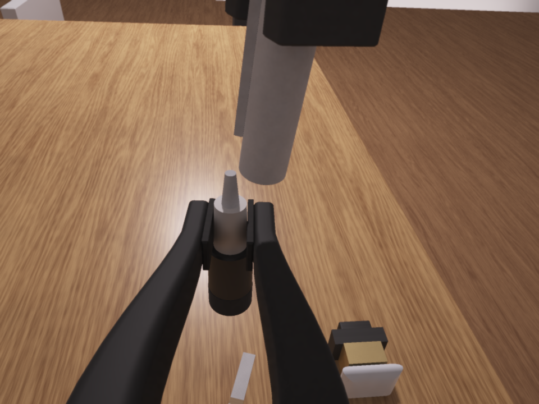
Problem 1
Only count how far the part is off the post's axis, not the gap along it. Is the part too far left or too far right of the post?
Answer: right
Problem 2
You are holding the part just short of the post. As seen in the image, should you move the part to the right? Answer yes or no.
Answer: No
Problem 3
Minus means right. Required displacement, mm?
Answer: 9.1 mm
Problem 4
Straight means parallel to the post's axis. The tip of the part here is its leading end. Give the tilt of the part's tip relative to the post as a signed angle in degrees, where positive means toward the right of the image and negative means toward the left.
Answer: -6°
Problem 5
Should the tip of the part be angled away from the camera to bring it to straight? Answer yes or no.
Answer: no
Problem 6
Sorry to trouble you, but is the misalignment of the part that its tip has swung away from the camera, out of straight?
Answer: Yes
